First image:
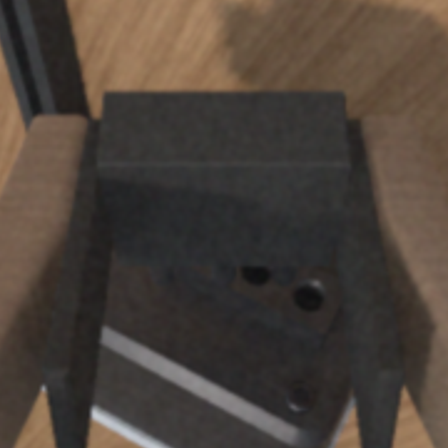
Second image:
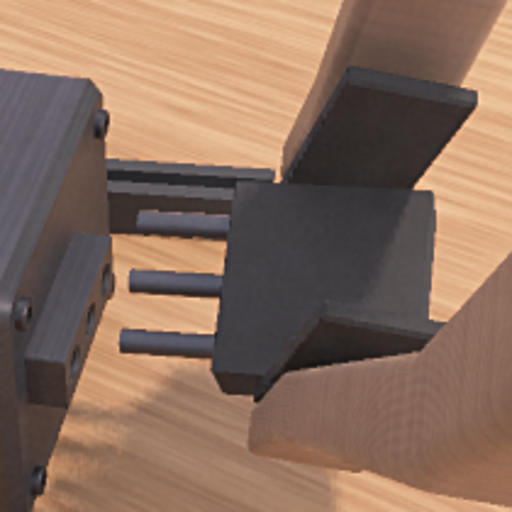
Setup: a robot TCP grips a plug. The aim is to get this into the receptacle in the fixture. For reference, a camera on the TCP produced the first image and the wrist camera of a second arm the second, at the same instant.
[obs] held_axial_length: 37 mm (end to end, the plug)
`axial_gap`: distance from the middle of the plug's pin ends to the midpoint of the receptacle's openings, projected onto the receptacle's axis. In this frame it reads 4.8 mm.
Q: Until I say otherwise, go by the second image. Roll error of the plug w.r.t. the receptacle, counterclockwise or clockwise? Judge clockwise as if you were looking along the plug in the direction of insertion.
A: counterclockwise
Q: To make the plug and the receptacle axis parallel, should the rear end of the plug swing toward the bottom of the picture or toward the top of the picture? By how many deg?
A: 3.9 deg down
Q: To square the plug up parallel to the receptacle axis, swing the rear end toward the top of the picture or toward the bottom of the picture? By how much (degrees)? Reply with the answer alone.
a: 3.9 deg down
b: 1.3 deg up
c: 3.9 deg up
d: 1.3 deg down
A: a
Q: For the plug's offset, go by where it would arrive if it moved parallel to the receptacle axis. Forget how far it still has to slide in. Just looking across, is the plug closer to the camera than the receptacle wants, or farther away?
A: closer
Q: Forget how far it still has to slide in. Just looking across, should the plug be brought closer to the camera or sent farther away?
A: farther away
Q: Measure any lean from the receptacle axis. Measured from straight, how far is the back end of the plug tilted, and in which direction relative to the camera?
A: 3.2°, toward the camera
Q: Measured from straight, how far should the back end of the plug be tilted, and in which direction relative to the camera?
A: 3.2°, away from the camera
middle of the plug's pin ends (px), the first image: [223, 274]
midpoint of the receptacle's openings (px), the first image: [257, 270]
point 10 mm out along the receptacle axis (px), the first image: [262, 233]
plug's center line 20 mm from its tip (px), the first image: [223, 204]
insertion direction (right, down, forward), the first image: [-0.05, 0.61, 0.79]
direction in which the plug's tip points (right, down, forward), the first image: [0.00, 0.55, 0.83]
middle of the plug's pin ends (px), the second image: [131, 281]
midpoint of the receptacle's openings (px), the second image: [90, 320]
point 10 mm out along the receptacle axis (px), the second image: [167, 331]
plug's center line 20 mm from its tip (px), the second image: [288, 291]
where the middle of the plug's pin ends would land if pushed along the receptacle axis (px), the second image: [94, 276]
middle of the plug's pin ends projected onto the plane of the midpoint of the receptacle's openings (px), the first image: [222, 291]
